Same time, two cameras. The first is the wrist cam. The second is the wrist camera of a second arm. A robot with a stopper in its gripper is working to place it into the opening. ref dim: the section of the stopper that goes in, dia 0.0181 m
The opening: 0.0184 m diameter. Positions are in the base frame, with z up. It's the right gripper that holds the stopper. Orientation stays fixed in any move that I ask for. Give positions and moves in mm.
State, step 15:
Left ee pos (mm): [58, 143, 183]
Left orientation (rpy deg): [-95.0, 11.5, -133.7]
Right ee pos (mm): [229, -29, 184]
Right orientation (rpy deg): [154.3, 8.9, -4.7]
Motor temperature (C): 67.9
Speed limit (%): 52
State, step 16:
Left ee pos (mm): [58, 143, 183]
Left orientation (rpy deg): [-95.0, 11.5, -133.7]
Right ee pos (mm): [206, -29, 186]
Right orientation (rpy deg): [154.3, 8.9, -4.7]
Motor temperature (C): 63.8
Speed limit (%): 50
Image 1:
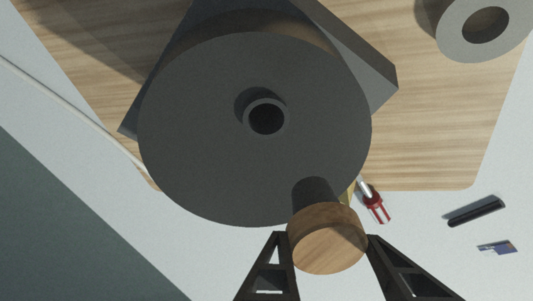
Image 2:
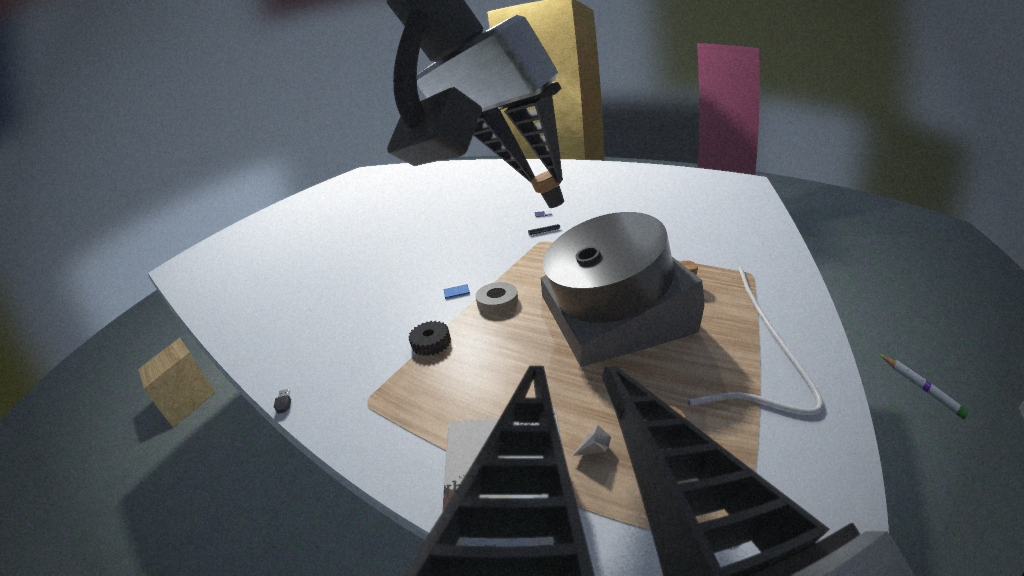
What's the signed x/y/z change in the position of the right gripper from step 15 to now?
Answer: [-23, 0, 2]

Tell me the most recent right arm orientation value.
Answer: [154.3, 8.9, -4.7]
